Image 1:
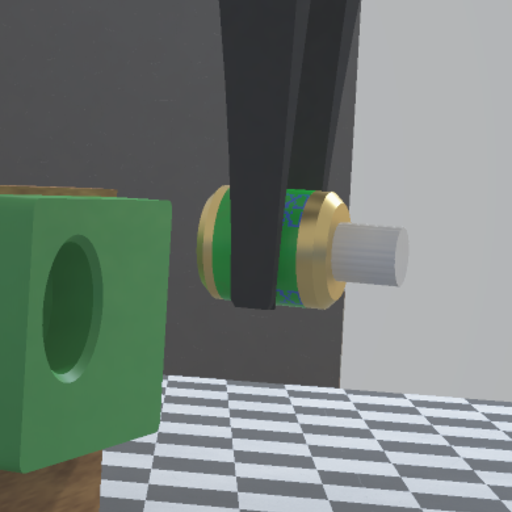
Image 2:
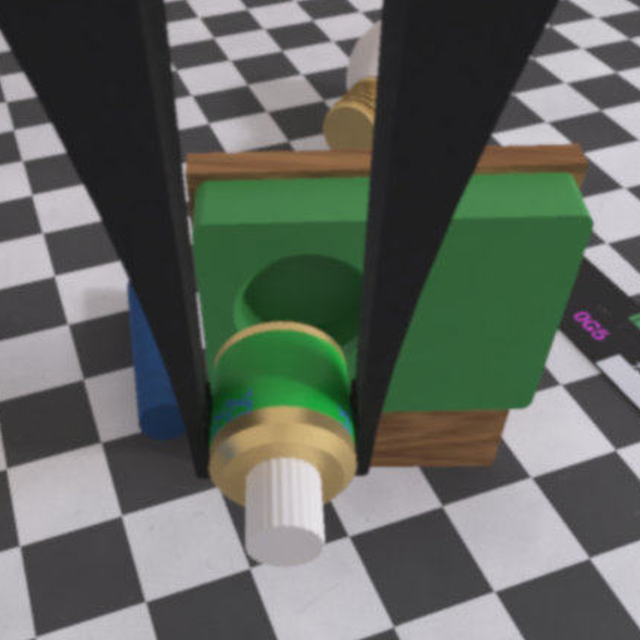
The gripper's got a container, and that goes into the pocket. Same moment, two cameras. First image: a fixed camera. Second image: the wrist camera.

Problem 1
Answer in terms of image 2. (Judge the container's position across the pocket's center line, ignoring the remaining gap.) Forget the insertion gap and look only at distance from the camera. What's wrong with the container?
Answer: Too close to the camera.

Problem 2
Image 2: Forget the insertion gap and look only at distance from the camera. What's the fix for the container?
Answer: Move it away from the camera.

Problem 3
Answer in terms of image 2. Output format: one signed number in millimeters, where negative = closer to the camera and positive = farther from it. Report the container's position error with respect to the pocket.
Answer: -17

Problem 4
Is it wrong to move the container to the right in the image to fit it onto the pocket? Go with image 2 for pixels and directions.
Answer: No

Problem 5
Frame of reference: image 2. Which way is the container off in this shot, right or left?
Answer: It's off to the left.

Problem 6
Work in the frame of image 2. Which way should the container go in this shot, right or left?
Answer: It should go right.
